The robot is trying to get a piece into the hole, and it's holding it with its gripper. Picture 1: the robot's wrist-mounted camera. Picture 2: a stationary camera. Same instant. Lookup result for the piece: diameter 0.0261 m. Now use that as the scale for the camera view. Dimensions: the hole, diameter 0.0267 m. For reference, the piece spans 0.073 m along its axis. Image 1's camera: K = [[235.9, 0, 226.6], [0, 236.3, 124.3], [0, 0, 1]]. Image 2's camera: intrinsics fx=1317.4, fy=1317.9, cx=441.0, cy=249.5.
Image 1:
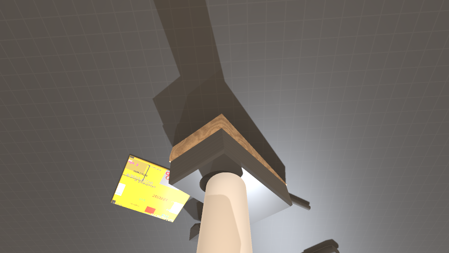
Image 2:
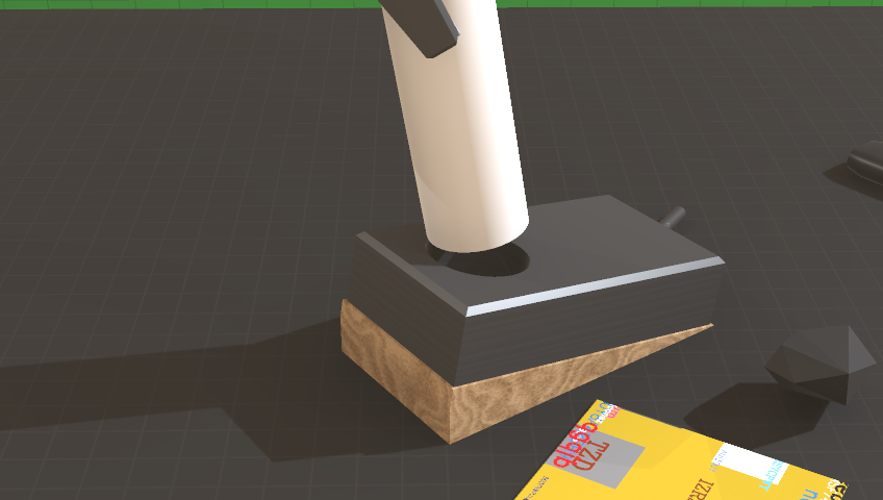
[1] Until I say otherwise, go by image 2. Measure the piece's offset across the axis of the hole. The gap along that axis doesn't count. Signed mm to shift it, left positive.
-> -1.3 mm
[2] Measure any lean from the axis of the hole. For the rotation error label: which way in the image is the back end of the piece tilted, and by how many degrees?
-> Left, 17°
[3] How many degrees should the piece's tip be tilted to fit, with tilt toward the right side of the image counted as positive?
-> -17°
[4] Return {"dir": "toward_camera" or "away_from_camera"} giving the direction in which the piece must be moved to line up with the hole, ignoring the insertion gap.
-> {"dir": "toward_camera"}
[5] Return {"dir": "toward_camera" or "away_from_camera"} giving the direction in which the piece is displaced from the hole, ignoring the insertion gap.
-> {"dir": "away_from_camera"}
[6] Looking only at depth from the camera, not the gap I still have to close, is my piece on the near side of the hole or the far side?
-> It's on the far side.
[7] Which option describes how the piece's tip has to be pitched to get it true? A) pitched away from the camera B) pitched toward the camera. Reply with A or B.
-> B
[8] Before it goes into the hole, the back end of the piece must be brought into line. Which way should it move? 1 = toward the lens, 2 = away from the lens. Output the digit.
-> 2
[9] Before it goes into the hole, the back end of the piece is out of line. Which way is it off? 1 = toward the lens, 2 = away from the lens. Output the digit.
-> 1
